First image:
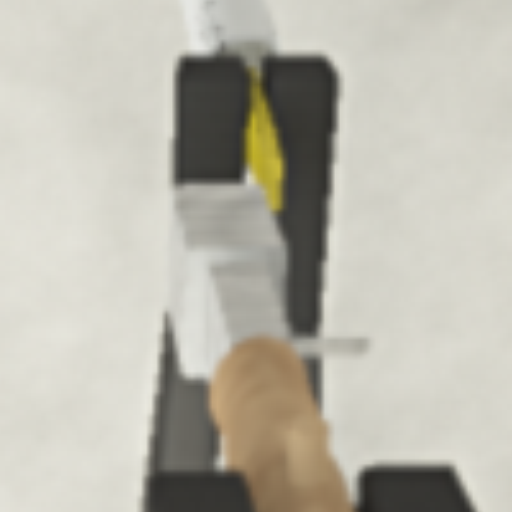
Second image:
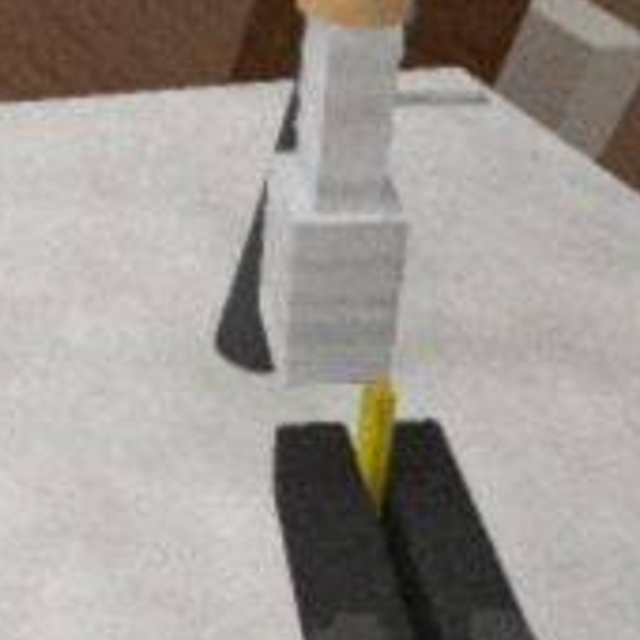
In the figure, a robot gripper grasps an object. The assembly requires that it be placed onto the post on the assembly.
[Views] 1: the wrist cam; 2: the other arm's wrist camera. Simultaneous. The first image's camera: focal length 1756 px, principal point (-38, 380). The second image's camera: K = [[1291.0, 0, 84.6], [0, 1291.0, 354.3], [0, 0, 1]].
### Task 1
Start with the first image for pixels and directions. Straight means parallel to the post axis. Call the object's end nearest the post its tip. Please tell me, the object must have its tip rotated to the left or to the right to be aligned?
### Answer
To the right.
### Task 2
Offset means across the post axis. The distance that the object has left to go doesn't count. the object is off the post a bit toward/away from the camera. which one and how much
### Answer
away, 1.3 mm
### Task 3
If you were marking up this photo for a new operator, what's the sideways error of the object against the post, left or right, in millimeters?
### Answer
Left, 7.0 mm
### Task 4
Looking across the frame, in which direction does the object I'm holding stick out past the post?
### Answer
To the left.
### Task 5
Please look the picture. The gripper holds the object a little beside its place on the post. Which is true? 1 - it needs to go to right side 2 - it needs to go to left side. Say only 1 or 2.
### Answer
1
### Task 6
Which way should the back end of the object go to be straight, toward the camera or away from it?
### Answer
Away from the camera, by 5°.
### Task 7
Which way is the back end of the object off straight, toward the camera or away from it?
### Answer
Toward the camera, by 5°.
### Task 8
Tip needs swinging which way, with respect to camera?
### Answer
Toward the camera.
